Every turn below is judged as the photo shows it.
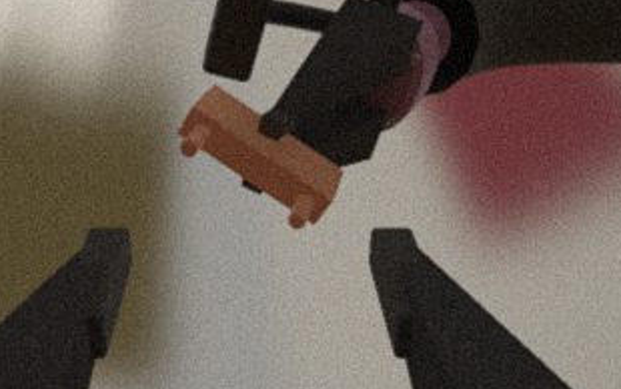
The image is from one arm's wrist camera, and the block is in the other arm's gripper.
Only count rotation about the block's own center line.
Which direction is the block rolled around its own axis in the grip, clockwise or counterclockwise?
clockwise

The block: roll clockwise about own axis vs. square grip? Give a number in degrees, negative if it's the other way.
+15
